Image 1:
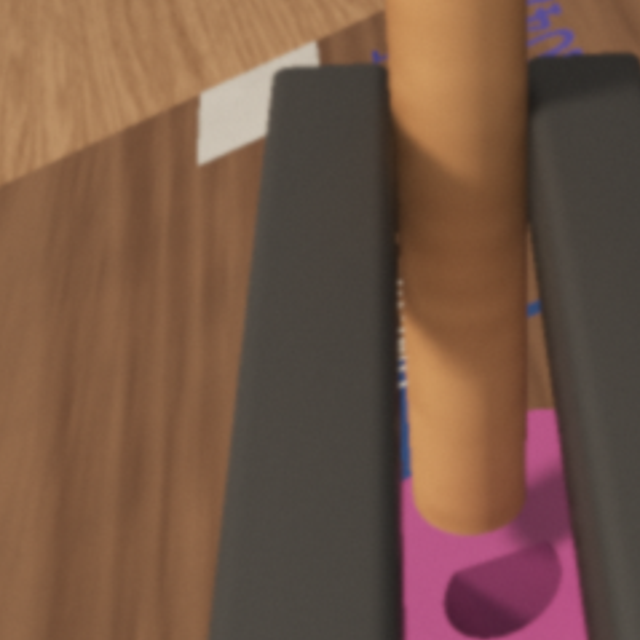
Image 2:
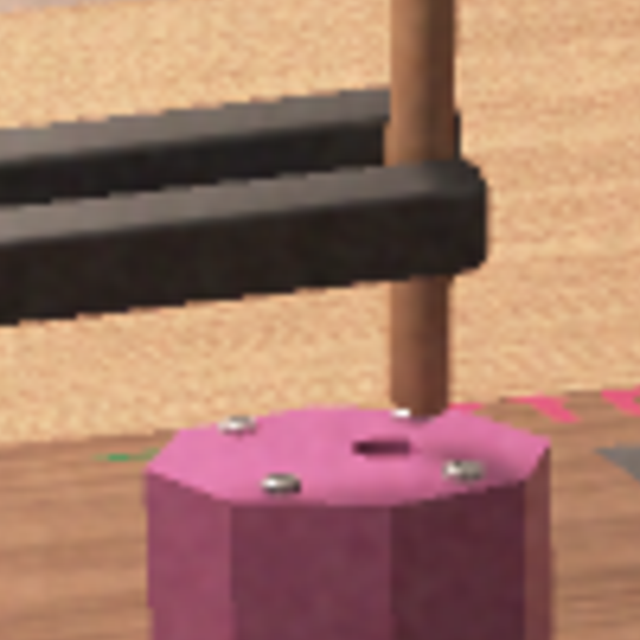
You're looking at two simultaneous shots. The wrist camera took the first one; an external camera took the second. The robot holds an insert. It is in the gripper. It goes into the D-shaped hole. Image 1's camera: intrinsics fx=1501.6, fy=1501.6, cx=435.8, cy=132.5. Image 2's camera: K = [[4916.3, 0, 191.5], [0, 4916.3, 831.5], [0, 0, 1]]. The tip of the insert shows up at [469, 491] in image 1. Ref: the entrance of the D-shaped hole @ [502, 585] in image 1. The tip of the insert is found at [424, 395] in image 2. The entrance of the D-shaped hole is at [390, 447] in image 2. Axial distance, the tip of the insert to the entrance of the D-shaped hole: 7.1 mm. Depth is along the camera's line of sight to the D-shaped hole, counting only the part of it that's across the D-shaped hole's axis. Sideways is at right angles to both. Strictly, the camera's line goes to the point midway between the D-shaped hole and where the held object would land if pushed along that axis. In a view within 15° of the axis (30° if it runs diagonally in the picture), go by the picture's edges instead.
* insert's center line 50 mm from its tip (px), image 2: [427, 83]
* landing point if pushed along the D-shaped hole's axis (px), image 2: [425, 445]
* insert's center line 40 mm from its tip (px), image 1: [459, 109]
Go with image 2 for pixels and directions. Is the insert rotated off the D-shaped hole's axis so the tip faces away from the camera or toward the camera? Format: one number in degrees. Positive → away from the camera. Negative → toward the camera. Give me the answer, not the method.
22
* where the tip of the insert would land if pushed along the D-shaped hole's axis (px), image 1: [500, 545]
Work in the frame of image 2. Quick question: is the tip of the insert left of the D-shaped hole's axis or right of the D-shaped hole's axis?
right
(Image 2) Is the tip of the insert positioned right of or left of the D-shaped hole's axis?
right
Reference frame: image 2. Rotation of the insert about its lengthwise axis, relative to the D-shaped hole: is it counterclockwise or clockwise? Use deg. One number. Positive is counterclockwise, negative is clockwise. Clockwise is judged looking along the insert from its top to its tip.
0
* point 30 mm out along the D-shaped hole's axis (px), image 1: [356, 337]
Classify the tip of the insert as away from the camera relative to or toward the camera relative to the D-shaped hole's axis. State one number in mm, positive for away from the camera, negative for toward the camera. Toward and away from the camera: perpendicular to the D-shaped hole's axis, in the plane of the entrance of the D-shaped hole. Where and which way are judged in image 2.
0.8
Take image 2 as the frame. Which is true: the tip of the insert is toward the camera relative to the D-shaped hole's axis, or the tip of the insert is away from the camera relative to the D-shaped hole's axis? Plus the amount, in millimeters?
away, 0.8 mm
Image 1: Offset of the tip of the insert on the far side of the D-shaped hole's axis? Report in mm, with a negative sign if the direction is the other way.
4.5
